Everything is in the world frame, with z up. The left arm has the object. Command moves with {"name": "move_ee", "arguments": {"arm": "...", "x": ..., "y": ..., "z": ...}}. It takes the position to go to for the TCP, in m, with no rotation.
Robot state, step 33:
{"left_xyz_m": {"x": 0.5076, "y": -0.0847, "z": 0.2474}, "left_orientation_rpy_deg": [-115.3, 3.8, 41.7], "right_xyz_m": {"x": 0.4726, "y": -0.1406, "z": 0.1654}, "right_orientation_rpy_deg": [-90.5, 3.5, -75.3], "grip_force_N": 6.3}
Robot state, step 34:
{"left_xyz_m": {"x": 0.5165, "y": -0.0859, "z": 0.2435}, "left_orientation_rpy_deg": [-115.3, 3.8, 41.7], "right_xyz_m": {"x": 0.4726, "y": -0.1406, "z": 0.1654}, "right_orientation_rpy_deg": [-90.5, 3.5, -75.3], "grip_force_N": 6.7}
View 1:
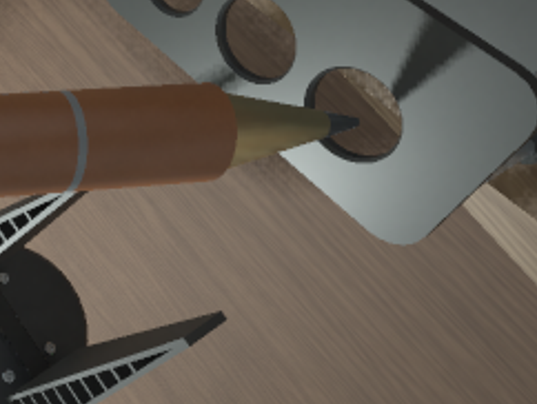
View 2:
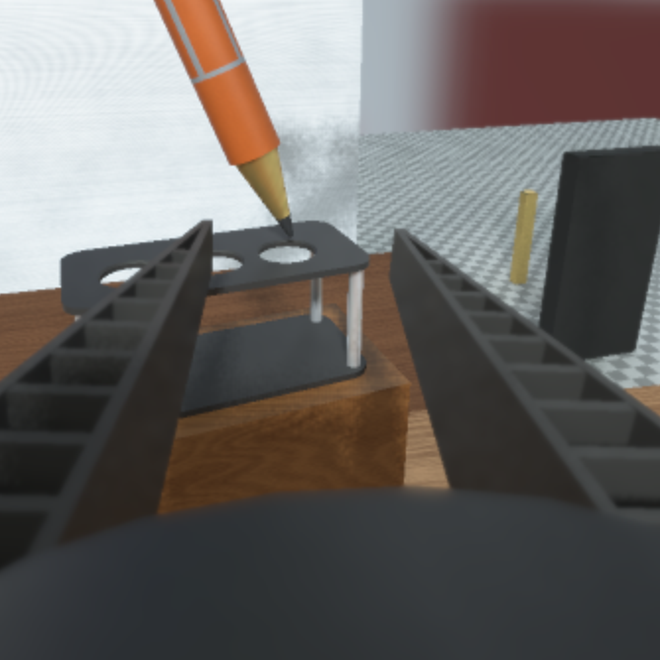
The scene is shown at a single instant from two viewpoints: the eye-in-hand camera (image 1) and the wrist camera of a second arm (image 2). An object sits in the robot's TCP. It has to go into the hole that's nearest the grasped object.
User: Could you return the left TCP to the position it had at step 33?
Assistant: {"name": "move_ee", "arguments": {"arm": "left", "x": 0.5076, "y": -0.0847, "z": 0.2474}}

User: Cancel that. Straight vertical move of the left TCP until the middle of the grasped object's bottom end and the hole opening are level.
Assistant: {"name": "move_ee", "arguments": {"arm": "left", "x": 0.5165, "y": -0.0859, "z": 0.2396}}

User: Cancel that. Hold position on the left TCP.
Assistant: {"name": "move_ee", "arguments": {"arm": "left", "x": 0.5165, "y": -0.0859, "z": 0.2435}}
